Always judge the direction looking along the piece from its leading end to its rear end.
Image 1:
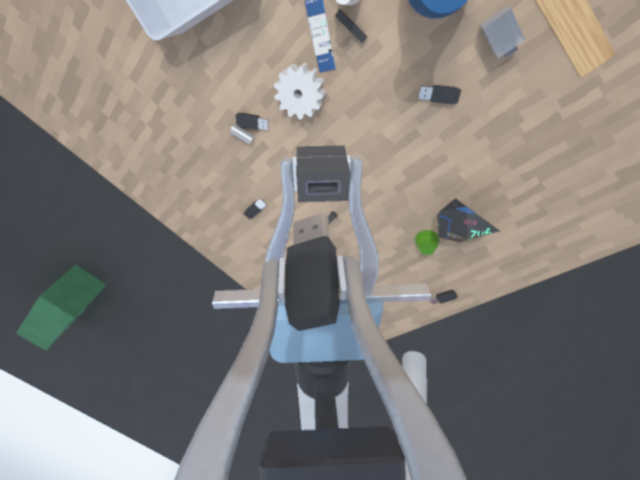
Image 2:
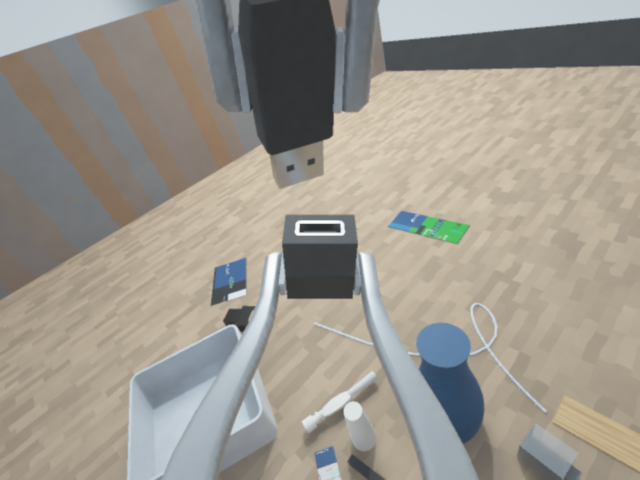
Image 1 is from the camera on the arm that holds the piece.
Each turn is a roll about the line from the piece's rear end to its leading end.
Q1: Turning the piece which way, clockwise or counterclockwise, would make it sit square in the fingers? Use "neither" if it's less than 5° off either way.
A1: Counterclockwise

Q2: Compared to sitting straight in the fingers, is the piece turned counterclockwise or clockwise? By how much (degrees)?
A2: 24° clockwise
